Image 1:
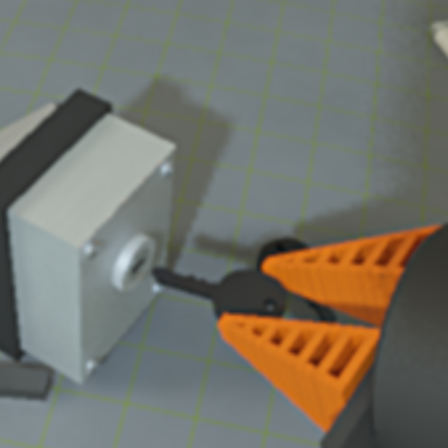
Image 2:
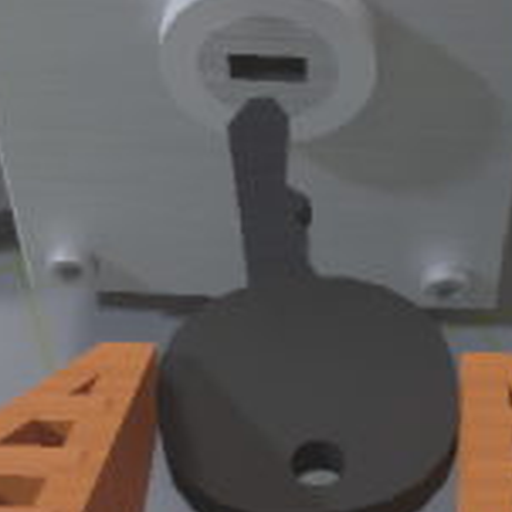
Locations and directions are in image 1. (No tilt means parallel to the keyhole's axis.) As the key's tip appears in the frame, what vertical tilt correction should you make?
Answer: Tip tilted up
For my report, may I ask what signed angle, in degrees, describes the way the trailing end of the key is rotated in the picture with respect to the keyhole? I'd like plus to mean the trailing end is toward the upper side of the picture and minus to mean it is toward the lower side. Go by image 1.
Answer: +12°
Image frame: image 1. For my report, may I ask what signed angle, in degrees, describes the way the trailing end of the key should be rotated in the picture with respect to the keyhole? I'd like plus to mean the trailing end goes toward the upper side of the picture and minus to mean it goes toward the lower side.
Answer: -12°
